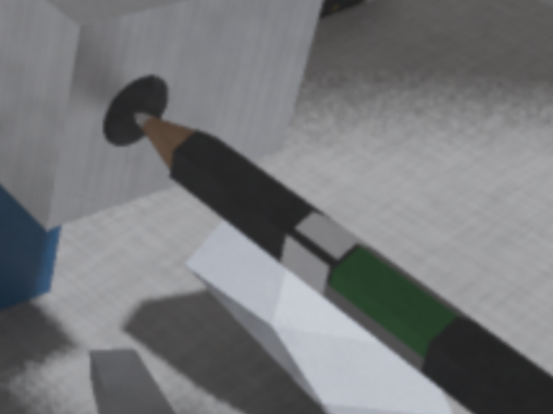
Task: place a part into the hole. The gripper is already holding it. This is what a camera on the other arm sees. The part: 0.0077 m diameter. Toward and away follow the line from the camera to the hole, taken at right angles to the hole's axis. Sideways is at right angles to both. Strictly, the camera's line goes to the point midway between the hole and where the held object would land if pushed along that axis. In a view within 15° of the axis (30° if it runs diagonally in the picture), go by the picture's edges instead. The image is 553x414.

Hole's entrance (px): x=136, y=111
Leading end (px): x=136, y=114
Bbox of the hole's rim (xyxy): [102, 75, 168, 146]
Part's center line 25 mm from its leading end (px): x=281, y=222
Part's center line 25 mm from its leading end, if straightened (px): x=283, y=233
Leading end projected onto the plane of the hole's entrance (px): x=130, y=109
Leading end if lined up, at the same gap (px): x=142, y=116
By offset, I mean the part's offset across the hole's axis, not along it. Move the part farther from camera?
Yes
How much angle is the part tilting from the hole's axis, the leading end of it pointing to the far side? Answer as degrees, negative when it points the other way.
4
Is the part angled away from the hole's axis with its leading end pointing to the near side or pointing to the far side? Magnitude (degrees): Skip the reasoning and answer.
Far side, 4 degrees
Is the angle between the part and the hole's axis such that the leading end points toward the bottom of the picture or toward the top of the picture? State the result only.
Down
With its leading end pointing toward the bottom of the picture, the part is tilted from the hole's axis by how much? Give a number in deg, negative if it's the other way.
2
